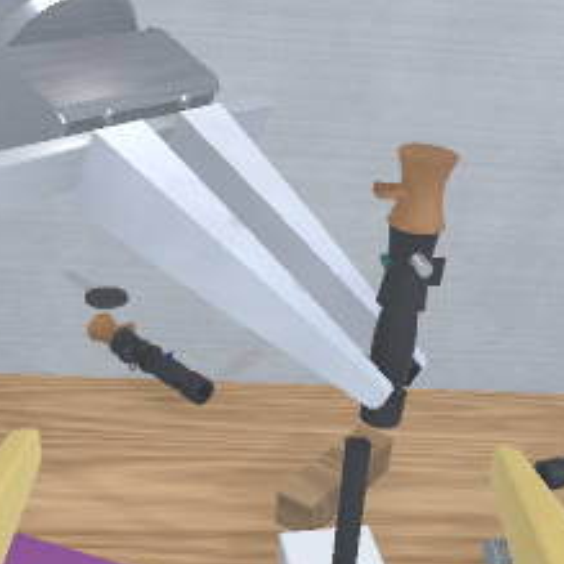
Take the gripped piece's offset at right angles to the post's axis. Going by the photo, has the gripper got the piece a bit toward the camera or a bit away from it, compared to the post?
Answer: A bit away from the camera, 9.9 mm.

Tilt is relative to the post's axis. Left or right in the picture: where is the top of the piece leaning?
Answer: Right

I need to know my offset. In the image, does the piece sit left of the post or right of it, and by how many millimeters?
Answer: Right of it, 5.5 mm
